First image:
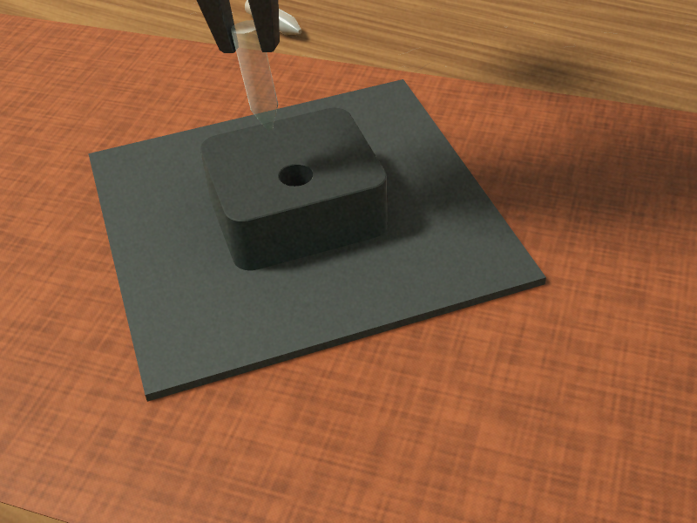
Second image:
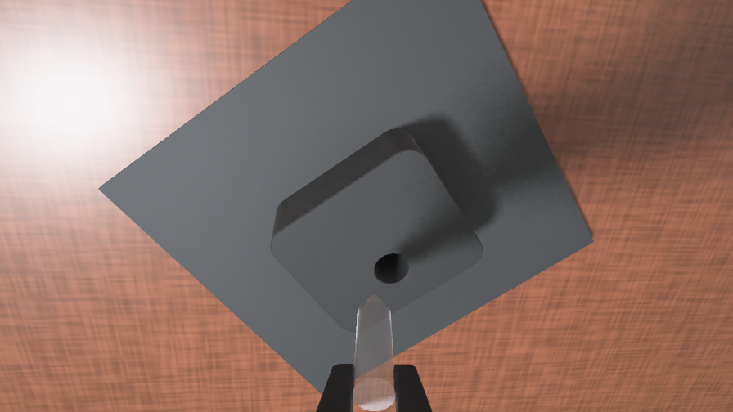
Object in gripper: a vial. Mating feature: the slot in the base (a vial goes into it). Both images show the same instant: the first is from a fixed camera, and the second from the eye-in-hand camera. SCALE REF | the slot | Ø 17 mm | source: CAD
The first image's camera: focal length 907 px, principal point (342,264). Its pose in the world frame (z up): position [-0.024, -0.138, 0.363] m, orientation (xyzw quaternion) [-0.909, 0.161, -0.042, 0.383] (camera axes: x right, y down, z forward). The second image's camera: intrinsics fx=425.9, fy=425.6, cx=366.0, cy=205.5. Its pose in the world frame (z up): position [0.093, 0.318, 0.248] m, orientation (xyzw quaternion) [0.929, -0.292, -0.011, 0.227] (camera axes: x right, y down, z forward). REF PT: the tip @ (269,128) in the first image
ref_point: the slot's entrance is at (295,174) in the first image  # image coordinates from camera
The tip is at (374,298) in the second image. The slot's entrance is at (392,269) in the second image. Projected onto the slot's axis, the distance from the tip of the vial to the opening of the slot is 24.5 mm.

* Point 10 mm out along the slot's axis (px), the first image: (294,158)
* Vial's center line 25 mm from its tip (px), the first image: (258,81)
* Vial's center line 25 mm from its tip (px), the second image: (374,336)
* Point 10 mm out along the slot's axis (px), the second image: (395,281)
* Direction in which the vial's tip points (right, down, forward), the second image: [0.02, -0.37, 0.93]
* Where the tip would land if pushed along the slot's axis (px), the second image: (367,265)
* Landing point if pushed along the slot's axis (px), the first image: (274,168)
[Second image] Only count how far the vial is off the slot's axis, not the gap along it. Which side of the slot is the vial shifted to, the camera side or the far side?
The camera side, 5 mm.
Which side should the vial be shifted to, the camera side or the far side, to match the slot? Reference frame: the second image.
The far side, 5 mm.
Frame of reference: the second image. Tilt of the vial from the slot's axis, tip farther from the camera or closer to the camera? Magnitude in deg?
6° farther
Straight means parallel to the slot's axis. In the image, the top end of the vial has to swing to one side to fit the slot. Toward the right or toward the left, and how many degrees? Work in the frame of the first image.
Toward the right, 5°
